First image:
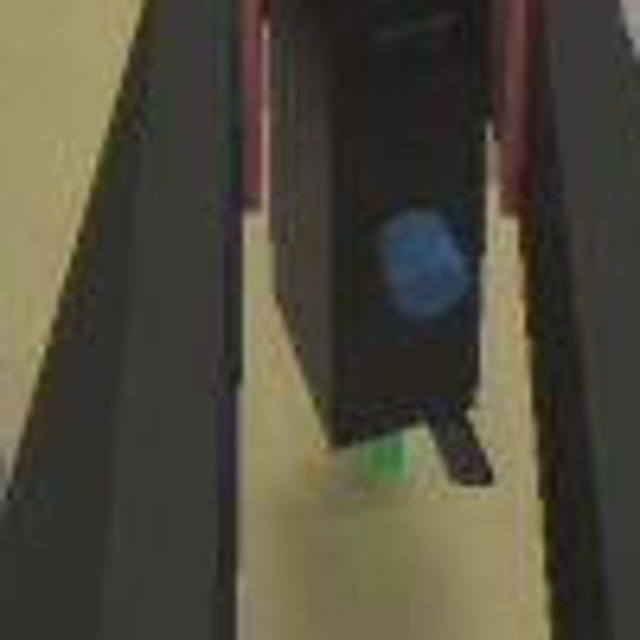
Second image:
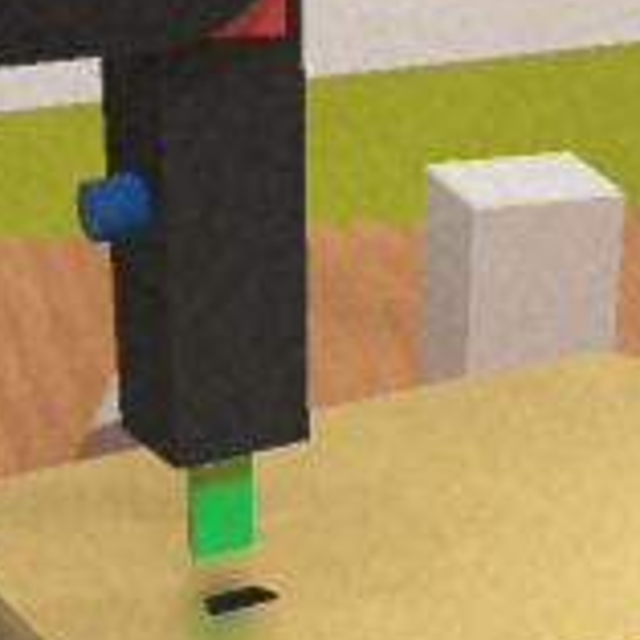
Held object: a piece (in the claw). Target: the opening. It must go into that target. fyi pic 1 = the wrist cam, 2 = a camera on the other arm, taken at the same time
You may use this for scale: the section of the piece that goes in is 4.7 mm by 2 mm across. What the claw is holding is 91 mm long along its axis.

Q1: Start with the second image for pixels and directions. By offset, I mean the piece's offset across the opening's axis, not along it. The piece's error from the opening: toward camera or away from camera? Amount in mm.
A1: Away from camera, 4.9 mm.

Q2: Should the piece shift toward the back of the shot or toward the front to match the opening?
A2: Toward the front

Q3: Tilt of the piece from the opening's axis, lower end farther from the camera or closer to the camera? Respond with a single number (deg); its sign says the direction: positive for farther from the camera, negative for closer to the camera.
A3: -1

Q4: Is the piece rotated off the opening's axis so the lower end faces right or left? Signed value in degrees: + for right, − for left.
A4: 1

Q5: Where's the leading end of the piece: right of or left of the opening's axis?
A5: Left

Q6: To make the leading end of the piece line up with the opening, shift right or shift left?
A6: Right
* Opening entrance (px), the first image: x=458, y=446
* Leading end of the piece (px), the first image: x=371, y=438
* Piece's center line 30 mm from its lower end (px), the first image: x=374, y=85
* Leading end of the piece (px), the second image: x=218, y=547
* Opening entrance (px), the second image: x=238, y=599
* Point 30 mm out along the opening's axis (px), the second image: x=234, y=156
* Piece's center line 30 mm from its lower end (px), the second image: x=203, y=106
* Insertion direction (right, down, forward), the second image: [-0.03, 0.86, 0.52]
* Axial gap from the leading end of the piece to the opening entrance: 1.4 mm
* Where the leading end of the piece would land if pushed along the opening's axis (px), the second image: x=218, y=565
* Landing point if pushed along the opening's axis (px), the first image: x=370, y=452
